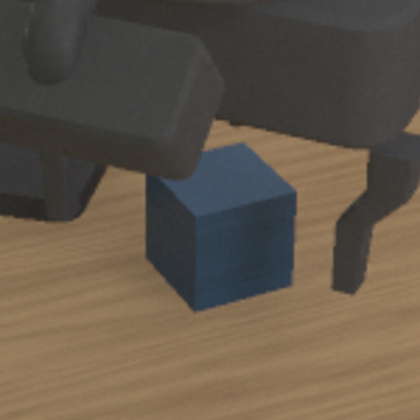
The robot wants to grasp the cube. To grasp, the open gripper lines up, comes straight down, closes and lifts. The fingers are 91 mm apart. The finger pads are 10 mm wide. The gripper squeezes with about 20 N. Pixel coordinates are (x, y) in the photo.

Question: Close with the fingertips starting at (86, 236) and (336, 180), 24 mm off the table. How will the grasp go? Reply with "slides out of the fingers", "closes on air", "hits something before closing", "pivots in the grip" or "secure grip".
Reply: secure grip
